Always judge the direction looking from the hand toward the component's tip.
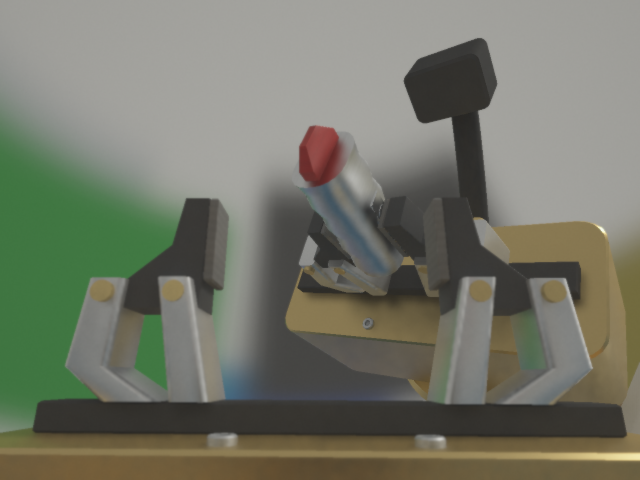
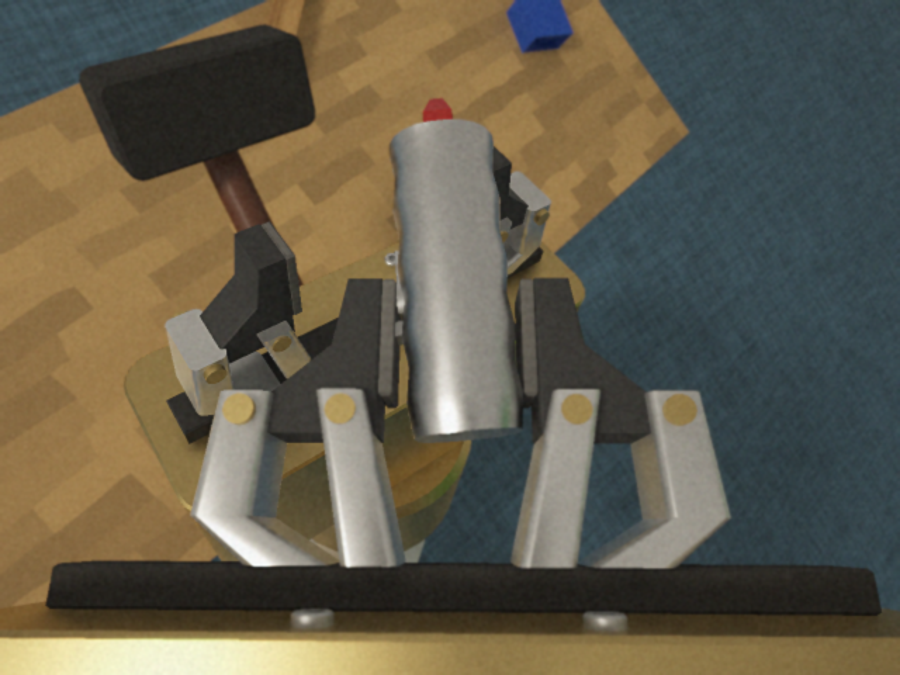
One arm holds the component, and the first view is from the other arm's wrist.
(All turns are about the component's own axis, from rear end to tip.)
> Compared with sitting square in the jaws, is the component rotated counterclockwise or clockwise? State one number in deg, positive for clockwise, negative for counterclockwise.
-2
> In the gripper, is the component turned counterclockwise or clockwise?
counterclockwise
